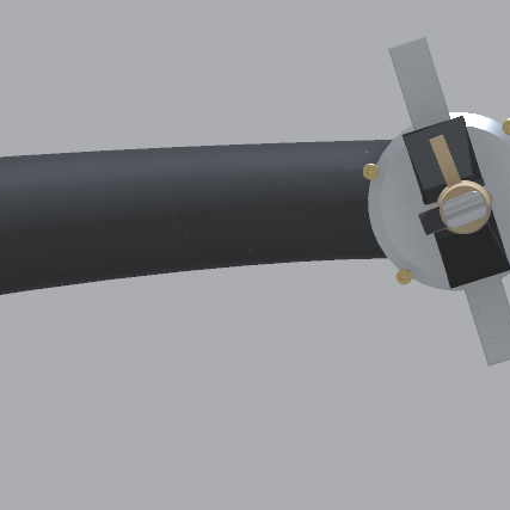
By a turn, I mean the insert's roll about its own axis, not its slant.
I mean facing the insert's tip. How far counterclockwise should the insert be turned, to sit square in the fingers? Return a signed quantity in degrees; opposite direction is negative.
-4
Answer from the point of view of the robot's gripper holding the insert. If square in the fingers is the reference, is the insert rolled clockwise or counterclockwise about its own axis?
Clockwise
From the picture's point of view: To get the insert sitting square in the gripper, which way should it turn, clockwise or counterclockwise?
Clockwise
